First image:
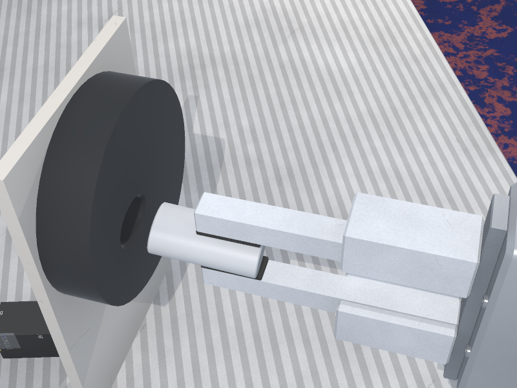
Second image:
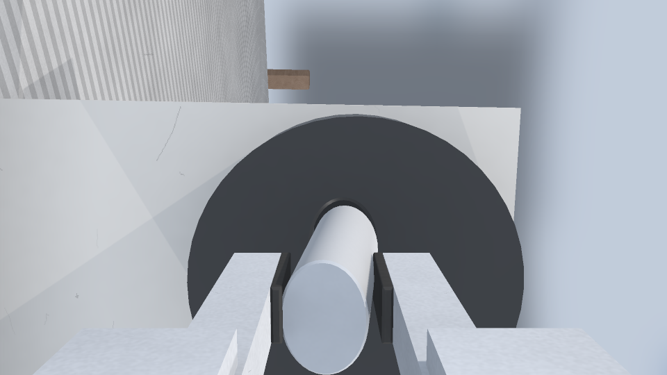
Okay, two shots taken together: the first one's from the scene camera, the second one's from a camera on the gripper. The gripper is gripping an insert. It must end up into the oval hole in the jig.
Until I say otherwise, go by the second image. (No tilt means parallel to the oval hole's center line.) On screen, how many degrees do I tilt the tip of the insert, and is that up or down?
3.3°, down
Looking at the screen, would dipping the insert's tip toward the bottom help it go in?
Yes
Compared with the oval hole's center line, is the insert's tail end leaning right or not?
no
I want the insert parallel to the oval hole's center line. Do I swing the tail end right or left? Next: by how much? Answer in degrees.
right, 6.5°
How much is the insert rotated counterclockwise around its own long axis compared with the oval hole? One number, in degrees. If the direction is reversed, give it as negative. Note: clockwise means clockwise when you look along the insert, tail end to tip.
1.0
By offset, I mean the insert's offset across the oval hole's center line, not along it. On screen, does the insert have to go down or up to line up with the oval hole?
Down
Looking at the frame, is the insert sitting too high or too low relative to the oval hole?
Too high
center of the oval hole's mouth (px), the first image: (133, 221)
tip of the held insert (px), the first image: (156, 227)
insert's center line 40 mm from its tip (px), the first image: (248, 248)
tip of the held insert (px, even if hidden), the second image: (345, 248)
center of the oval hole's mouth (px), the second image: (342, 242)
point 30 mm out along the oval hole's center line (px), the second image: (345, 272)
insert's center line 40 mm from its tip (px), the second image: (327, 307)
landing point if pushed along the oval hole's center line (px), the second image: (344, 239)
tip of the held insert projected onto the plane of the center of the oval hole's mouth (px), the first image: (132, 222)
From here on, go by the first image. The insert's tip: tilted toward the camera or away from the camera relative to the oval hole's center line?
toward
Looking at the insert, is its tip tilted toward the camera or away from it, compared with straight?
toward
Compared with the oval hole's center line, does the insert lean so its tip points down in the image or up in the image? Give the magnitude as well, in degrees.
up, 1.3°
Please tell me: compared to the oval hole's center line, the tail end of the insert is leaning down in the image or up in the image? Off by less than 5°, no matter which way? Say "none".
none
